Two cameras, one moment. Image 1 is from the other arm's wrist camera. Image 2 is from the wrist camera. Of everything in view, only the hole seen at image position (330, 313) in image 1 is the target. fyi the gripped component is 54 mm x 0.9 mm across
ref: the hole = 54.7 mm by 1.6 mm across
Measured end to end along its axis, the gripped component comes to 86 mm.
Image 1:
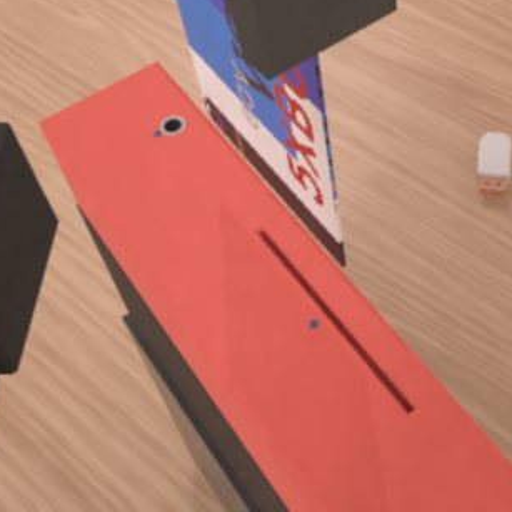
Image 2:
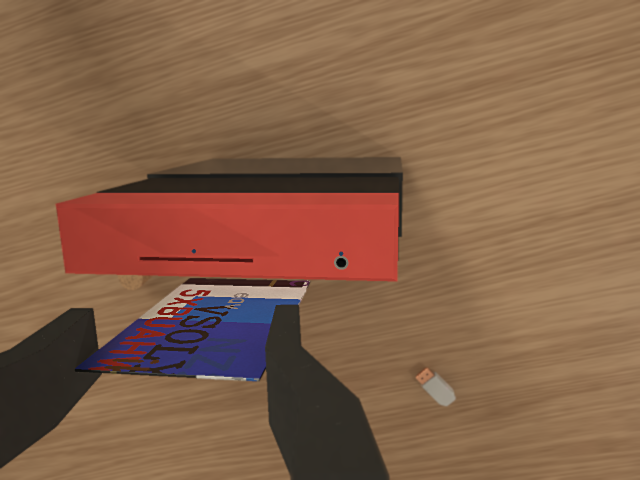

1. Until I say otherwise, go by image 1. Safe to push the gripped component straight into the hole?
Not yet. Move the gripped component 6.9 mm right and 28.2 mm closer to the camera. Then slide it straight in.
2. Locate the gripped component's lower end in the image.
[272, 185]
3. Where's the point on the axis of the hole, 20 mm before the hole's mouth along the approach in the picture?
[321, 261]
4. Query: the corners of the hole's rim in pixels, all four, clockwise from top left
[258, 233], [264, 229], [412, 405], [406, 410]
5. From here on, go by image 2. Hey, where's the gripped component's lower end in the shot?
[249, 280]
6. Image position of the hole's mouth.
[194, 259]
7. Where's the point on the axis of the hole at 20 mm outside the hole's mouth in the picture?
[177, 272]
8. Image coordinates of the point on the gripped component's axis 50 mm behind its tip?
[209, 324]
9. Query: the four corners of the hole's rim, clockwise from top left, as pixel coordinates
[140, 257], [250, 259], [250, 262], [140, 260]
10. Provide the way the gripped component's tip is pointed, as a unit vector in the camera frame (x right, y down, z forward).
[0.14, -0.23, 0.96]
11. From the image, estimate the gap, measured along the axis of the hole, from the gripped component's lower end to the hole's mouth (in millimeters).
10.4 mm
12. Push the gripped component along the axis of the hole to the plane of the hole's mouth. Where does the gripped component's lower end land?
[255, 273]
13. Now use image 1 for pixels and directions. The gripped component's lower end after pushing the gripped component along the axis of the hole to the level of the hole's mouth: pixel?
[278, 213]
